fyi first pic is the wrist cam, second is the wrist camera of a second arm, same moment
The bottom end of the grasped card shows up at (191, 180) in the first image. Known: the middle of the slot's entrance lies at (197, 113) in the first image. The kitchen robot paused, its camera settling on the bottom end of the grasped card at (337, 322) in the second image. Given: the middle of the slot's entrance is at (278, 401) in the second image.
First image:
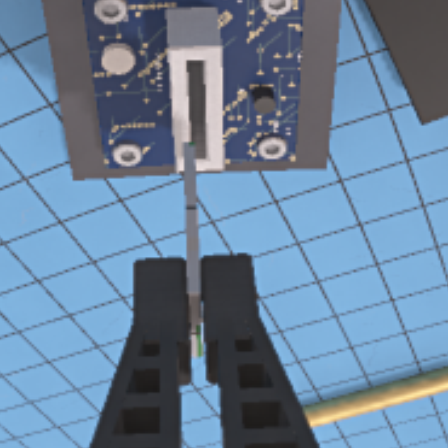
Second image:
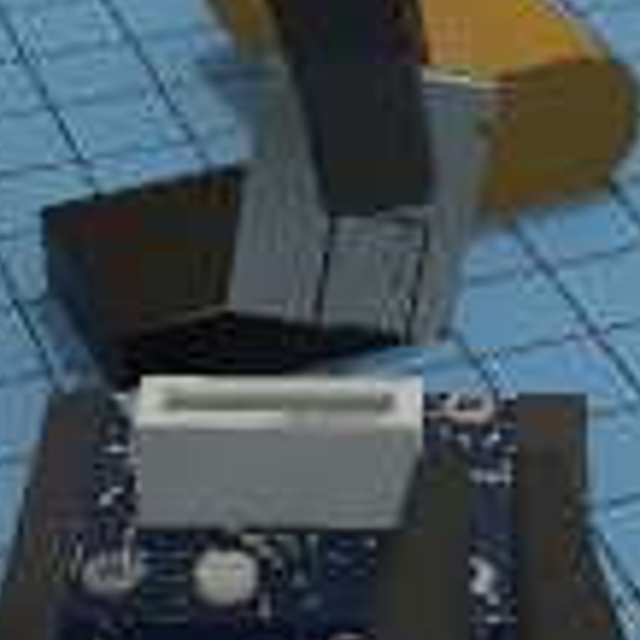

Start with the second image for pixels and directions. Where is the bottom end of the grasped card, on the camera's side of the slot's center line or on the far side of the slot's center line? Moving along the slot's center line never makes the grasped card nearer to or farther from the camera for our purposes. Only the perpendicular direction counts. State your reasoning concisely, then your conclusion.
The second image: leading end at (337, 322), slot at (278, 401)
The first image: leading end at (191, 180), slot at (197, 113)
Let g be the gap along the axis, d the offset away from the second image's camera, and s the offset to the right in the second image
s ≈ 6.8 mm
In the second image it looks 8.1 mm out along the axis: 0.82 g + 0.57 d - 0.01 s = 8.1
In the first image it looks -2.2 mm across the axis (right is positive): 1.0 d + 0.06 s = -2.2
Solving: g = 11.8 mm, d = -2.6 mm
Answer: camera's side
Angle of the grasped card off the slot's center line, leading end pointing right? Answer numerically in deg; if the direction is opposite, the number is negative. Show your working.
Leading end at (337, 322)
10 mm back along its center line: (351, 245)
If it were straight, that would be at (335, 243)
The difference has a component of 16.0 px right
At about 9.47 px/mm, that's 16.0 / 9.47 = 1.7 mm
Its rear end leans asin(1.7 / 10) = 10° that way, so its leading end points left
Answer: -10
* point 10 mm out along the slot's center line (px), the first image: (200, 146)
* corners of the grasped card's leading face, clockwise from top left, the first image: (182, 141), (194, 141), (198, 215), (187, 215)
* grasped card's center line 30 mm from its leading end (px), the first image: (195, 317)
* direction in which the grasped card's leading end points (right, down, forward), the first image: [0.01, -0.91, 0.41]
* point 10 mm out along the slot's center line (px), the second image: (274, 325)
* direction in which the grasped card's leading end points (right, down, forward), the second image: [-0.17, 0.80, 0.58]
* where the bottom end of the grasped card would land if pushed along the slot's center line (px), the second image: (340, 412)
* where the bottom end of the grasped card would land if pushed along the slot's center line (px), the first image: (188, 140)
